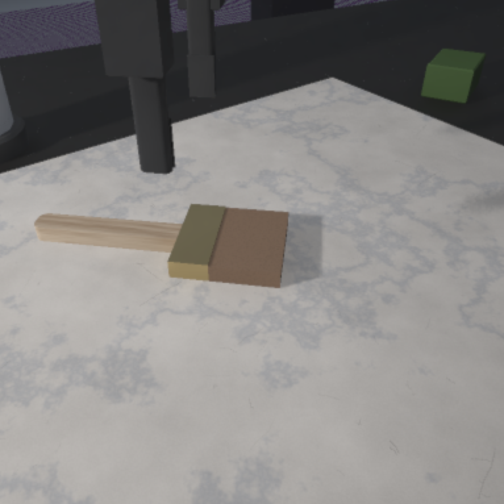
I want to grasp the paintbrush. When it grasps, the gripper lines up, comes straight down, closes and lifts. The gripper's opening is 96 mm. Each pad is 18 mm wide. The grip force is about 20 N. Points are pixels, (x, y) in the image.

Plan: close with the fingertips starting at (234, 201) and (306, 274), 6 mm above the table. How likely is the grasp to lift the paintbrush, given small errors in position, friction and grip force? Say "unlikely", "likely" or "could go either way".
unlikely
